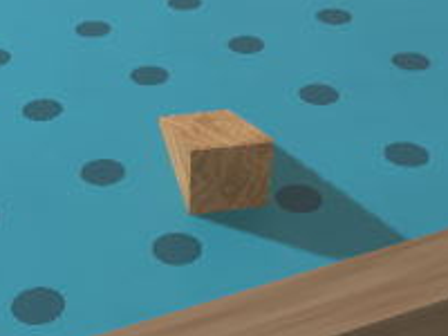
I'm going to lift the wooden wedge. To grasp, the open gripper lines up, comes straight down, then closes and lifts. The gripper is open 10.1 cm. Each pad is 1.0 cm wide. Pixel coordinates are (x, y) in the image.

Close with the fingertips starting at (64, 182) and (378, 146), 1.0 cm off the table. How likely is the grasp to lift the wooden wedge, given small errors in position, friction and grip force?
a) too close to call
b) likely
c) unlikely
b
